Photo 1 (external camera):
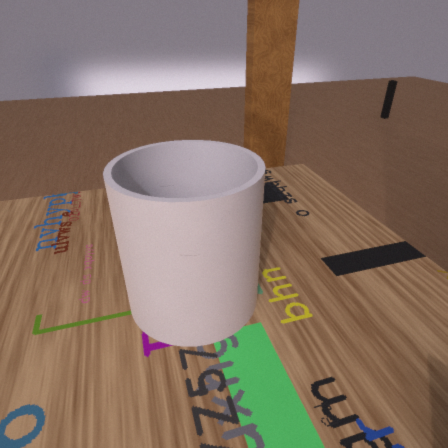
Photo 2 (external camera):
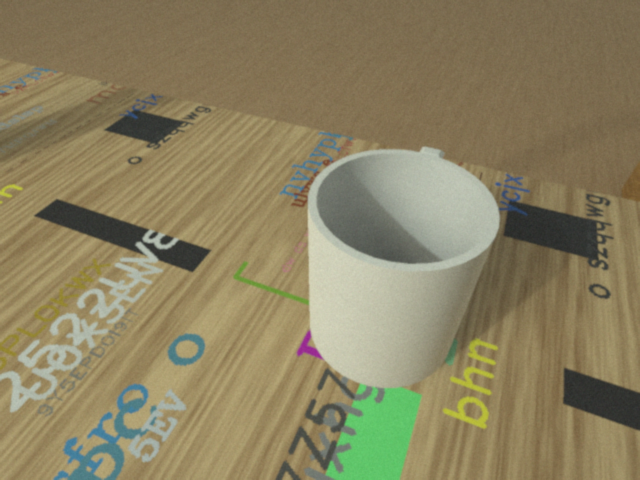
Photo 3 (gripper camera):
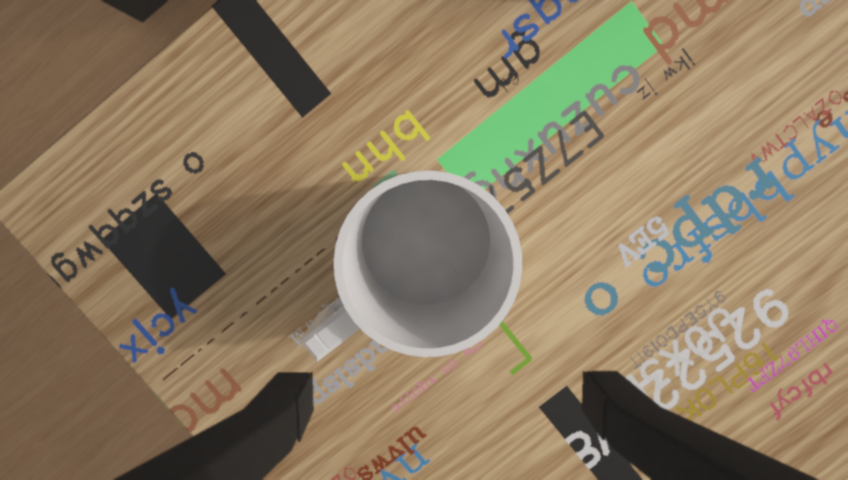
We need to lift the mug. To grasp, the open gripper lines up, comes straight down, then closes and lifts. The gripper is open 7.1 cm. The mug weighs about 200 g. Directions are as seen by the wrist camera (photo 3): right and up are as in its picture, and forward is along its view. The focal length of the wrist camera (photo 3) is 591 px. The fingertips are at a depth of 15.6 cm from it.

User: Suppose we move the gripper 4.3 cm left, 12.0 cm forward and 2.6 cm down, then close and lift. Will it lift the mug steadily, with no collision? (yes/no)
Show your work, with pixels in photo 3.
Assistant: Open fingertips: (269, 380) and (421, 380)
Their height above the table: 5.5 cm
Way in: clear.
Between the pads: nothing. They close 0.9 cm to the side of it.
Answer: no

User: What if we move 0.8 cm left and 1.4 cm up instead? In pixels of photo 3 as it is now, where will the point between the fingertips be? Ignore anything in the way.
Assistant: (416, 338)

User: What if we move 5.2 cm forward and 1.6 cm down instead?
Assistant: (441, 397)

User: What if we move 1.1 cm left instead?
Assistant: (407, 390)

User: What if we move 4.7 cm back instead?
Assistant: (458, 455)
